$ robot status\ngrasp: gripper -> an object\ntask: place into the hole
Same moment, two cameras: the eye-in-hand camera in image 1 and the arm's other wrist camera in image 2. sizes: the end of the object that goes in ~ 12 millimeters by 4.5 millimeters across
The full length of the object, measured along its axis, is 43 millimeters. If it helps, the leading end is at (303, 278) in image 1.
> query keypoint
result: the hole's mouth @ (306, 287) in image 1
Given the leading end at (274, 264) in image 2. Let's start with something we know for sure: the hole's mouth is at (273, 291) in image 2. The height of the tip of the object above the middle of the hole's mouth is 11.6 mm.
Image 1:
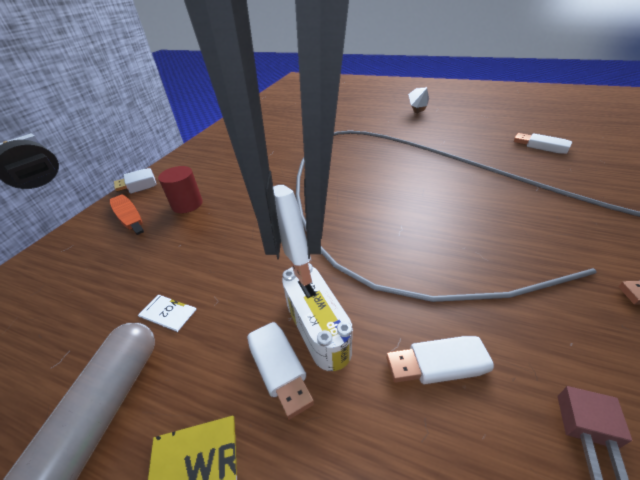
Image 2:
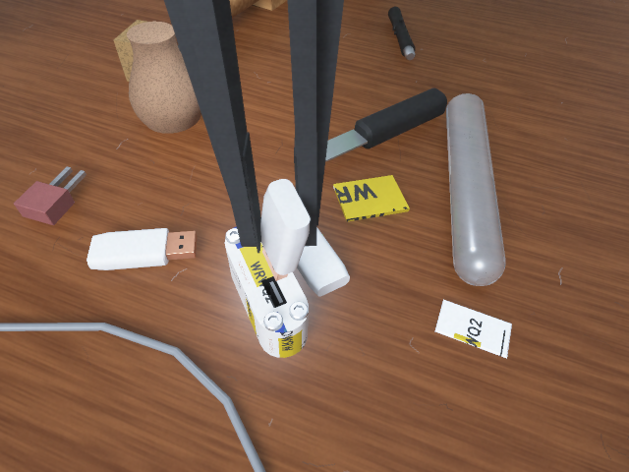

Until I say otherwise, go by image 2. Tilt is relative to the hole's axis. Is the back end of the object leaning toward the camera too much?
Yes

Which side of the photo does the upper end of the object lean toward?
The right.

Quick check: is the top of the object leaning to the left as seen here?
No.

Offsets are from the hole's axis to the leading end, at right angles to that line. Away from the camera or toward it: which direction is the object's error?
Away from the camera.

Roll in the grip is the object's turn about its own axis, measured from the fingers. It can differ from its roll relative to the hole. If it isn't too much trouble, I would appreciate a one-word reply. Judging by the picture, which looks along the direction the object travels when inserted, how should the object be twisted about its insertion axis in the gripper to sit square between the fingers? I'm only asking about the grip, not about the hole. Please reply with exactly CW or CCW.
CW

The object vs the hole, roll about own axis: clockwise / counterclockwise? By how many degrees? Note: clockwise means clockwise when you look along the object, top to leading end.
Counterclockwise, 2°
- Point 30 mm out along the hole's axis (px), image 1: (300, 242)
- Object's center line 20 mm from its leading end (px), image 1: (293, 240)
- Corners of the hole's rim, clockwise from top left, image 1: (297, 281), (306, 277), (317, 294), (307, 298)
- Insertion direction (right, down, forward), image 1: [0.06, 0.75, 0.66]
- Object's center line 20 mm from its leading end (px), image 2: (280, 240)
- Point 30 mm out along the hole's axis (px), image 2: (270, 240)
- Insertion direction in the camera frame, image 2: [-0.03, 0.64, 0.77]
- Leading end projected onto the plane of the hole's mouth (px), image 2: (276, 282)
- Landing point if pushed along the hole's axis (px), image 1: (305, 294)

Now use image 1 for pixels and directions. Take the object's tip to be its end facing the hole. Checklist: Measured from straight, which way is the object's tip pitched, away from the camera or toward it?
The tip is pitched 14° toward the camera.

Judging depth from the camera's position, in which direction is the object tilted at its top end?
Away from the camera's position

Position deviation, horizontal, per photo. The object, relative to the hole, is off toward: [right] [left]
Left
